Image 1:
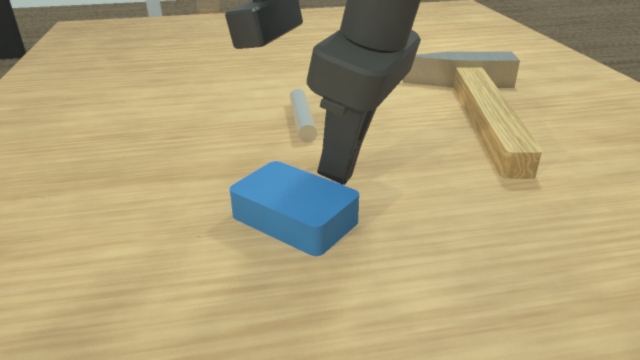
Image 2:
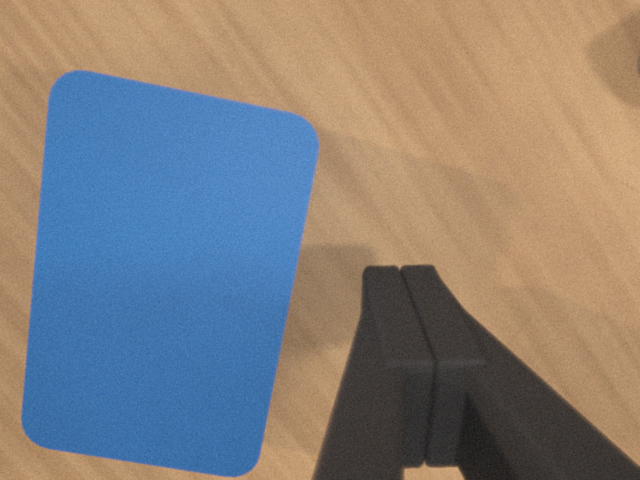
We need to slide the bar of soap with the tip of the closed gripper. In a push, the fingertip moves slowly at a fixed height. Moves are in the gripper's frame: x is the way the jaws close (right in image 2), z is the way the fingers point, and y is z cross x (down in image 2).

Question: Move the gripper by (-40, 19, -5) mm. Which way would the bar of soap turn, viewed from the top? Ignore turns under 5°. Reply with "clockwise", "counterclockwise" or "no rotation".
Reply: clockwise

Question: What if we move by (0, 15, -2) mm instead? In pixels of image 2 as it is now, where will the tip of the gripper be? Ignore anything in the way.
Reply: (395, 367)

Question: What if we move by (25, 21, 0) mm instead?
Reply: (488, 377)

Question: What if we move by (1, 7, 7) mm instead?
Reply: (393, 318)
